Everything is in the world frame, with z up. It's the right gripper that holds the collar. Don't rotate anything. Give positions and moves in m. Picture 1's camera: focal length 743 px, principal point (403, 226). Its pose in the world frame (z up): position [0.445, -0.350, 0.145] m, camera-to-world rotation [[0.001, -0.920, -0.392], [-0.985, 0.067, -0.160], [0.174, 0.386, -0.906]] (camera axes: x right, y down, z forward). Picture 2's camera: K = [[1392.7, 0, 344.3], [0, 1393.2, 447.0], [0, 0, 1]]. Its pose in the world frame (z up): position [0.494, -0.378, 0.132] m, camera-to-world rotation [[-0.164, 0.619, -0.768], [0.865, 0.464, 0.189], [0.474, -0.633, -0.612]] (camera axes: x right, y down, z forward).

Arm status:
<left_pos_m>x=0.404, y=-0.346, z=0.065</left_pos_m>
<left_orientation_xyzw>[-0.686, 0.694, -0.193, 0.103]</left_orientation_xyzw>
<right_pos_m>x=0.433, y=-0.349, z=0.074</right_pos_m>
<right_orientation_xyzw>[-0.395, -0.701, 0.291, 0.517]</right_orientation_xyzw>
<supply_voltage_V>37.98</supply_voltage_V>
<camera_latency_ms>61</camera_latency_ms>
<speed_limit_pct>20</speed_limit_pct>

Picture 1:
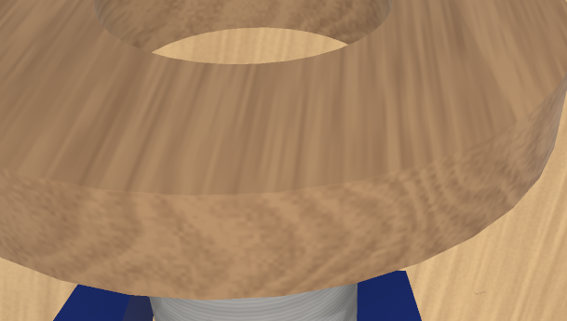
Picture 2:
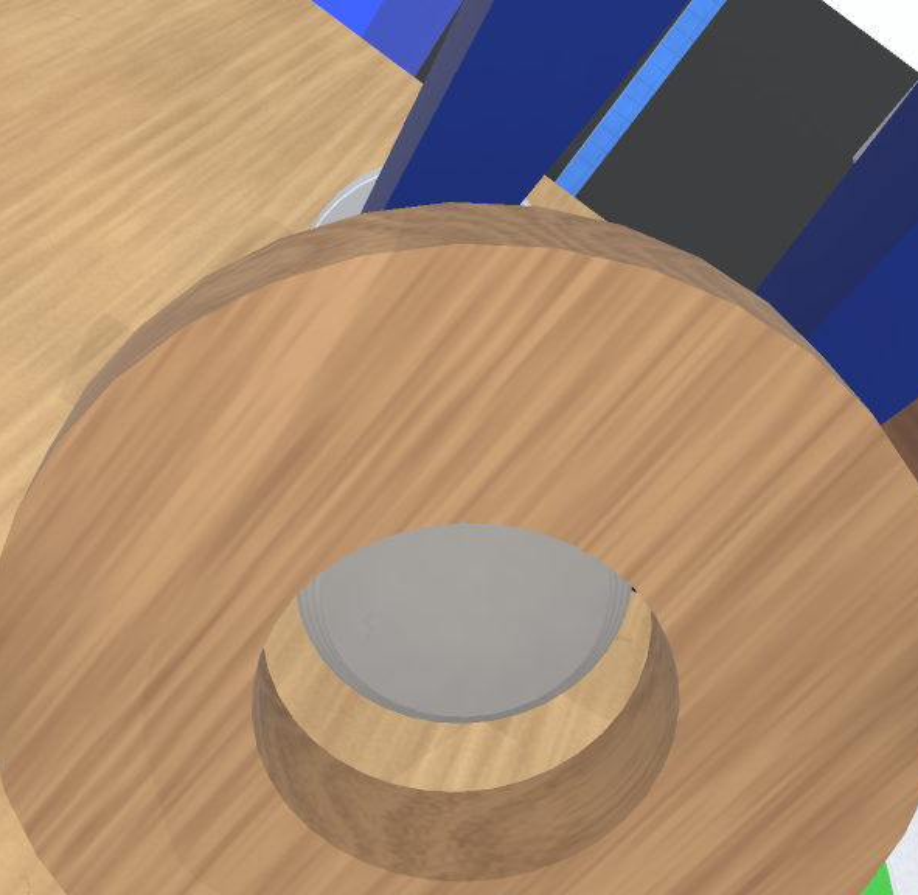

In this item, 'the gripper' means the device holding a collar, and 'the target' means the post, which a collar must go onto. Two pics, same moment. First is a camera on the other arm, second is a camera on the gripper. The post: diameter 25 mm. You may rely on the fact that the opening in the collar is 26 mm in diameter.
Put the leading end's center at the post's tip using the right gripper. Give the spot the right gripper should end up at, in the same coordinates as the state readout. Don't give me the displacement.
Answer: x=0.426, y=-0.347, z=0.071

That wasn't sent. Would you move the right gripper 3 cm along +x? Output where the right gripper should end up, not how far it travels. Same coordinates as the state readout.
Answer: x=0.463, y=-0.349, z=0.074
